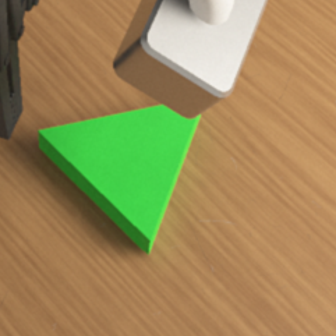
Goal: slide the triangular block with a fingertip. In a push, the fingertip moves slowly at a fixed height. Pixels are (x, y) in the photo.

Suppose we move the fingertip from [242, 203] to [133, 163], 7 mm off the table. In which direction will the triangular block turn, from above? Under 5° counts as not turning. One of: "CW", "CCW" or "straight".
straight

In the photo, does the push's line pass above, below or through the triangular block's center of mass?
Through it
